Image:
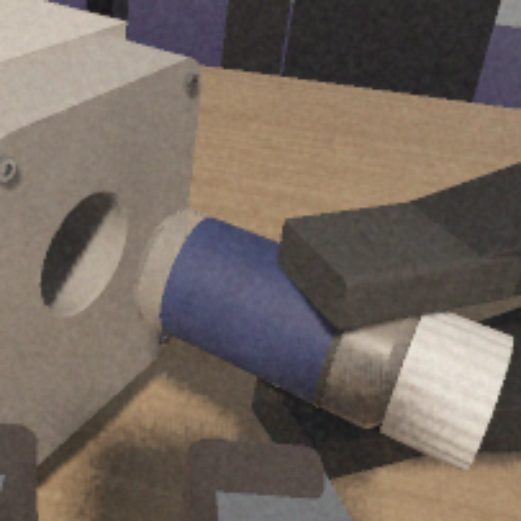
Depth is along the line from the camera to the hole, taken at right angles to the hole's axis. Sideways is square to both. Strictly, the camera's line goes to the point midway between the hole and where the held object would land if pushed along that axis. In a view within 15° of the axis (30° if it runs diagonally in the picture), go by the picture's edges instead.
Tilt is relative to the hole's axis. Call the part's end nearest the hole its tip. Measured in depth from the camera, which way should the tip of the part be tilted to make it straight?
Away from the camera

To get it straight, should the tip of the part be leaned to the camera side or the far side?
Lean it 5° to the far side.

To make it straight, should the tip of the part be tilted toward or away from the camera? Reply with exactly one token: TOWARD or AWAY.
AWAY

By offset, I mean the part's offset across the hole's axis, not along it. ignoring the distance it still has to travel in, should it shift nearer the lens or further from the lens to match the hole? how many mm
further from the lens, 3.8 mm

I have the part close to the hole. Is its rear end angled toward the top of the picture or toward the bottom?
Top

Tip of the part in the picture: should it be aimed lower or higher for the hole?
higher

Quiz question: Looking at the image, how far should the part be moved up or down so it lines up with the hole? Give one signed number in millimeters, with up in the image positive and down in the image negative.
-4.8 mm
